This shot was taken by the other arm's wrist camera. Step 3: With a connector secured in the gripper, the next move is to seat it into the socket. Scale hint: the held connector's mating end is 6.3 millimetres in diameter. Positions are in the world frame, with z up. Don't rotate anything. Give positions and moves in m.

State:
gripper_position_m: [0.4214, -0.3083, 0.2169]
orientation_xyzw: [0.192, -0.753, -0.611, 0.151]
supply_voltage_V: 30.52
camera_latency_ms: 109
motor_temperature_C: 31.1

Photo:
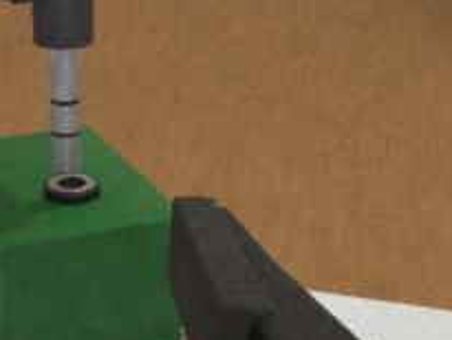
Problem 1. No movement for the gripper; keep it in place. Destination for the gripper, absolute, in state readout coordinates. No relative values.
[0.4214, -0.3083, 0.2169]
